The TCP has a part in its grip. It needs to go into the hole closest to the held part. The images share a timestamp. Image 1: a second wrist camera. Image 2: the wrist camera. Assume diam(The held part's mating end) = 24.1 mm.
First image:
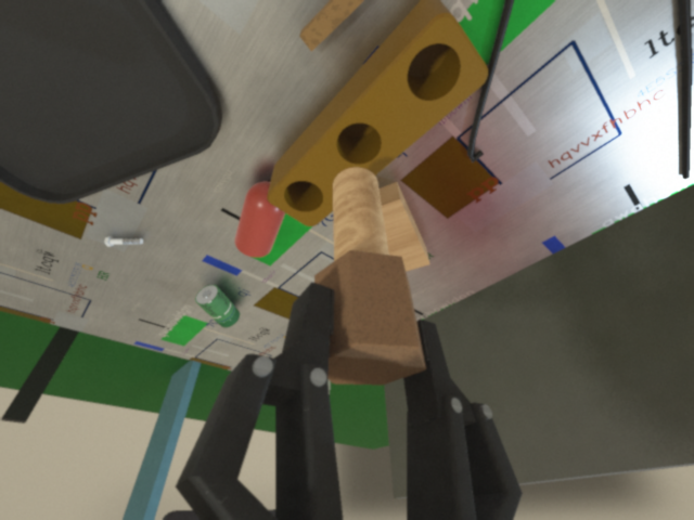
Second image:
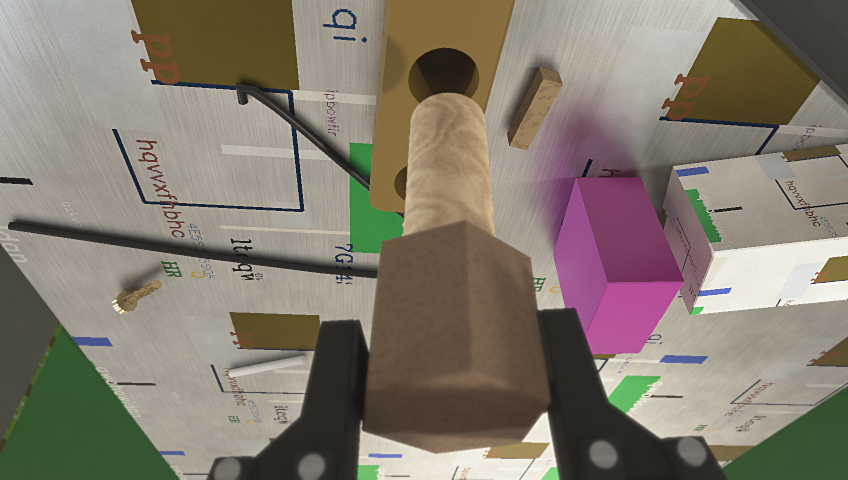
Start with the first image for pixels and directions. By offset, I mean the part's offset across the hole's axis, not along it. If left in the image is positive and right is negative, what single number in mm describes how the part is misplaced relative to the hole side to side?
+3 mm
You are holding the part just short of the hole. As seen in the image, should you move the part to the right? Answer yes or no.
Yes
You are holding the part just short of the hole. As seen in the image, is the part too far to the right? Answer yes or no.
No
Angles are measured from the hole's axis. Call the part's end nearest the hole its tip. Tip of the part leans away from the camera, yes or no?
No
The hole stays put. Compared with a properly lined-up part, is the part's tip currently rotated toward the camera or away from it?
The tip is rotated 2° toward the camera.
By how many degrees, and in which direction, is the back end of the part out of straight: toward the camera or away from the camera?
2°, away from the camera
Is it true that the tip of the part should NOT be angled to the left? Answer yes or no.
yes
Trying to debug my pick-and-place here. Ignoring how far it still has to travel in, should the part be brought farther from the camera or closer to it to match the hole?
Closer
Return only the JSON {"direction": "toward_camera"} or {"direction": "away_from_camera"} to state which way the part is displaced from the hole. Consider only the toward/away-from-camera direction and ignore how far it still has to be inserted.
{"direction": "away_from_camera"}
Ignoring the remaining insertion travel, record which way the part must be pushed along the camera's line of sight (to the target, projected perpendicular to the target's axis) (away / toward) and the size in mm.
Toward, 5 mm
